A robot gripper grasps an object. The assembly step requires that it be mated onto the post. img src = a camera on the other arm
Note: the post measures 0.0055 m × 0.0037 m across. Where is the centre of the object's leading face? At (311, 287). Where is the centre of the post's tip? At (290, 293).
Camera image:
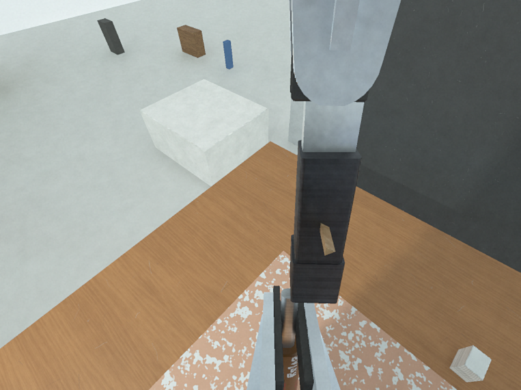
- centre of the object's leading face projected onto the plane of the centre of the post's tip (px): (311, 291)
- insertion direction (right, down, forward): [0.00, 0.85, 0.52]
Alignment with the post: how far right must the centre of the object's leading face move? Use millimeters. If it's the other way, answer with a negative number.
-6.4
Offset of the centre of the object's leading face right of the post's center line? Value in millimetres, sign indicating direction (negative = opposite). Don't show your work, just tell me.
6.4
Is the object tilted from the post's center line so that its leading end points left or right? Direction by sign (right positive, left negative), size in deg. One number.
1
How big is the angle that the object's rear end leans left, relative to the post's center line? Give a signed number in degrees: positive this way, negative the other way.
1
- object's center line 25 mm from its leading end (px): (319, 222)
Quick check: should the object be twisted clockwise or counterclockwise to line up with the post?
counterclockwise
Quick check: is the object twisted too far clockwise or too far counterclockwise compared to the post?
clockwise
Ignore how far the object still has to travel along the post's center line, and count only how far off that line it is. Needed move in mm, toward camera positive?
1.8 mm
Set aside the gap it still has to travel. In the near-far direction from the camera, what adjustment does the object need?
Move it nearer the camera.
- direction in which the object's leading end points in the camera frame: [0.02, 0.85, 0.53]
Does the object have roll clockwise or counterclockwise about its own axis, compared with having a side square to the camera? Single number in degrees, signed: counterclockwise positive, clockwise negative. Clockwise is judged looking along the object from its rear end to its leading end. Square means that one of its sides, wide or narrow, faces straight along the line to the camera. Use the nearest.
11
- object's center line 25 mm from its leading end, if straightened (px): (320, 221)
